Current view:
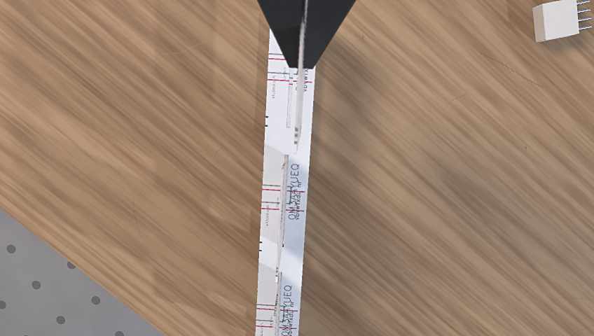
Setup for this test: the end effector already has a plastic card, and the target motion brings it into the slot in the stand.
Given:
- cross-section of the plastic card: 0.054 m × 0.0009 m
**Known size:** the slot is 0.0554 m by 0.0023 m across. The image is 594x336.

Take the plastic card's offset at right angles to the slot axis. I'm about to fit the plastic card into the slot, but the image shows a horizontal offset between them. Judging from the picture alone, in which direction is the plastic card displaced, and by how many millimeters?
Right, 6.9 mm.
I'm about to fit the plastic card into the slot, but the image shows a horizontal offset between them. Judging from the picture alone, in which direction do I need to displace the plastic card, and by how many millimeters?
Left, 6.9 mm.
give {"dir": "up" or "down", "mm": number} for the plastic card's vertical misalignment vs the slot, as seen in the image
{"dir": "down", "mm": 1.4}
